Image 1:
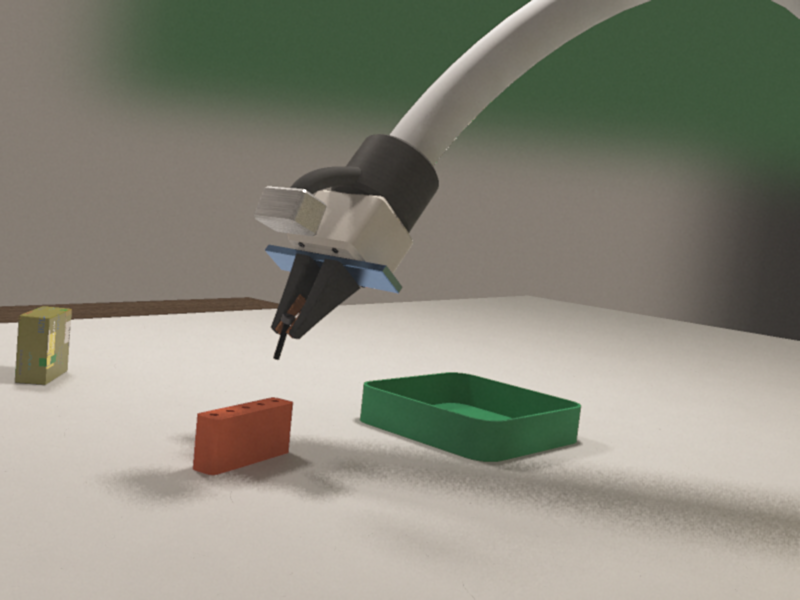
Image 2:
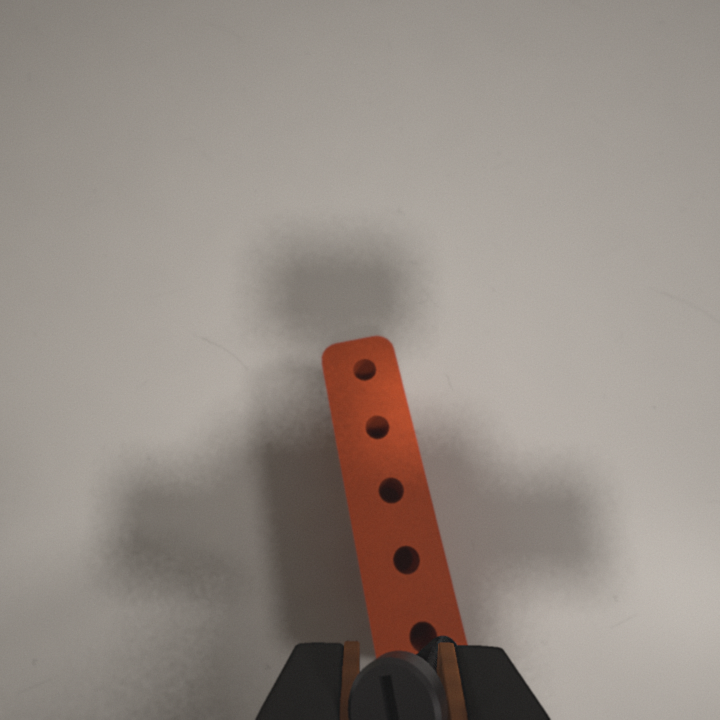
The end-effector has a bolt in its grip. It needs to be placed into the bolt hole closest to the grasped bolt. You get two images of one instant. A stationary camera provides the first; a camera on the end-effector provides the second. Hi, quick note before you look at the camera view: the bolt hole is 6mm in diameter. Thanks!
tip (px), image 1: (276, 358)
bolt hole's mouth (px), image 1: (275, 401)
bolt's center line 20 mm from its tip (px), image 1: (284, 332)
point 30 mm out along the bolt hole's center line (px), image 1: (279, 358)
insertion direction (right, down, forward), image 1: [-0.11, 0.99, 0.11]
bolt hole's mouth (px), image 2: (423, 637)
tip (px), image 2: (444, 652)
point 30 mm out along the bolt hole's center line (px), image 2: (443, 670)
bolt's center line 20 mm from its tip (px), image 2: (418, 683)
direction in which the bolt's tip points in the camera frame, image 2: [0.31, 0.35, 0.88]
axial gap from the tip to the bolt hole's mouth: 30 mm
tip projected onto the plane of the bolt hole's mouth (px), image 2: (424, 625)
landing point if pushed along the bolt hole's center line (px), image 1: (272, 401)
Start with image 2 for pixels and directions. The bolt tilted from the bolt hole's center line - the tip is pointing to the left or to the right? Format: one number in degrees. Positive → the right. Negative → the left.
17.1
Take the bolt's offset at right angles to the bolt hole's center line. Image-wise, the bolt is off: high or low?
High
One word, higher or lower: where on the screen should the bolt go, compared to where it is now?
lower
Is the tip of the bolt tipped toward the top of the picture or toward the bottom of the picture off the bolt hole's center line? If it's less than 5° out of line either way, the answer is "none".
none
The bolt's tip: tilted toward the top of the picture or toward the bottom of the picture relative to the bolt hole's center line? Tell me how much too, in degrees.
0.2° down
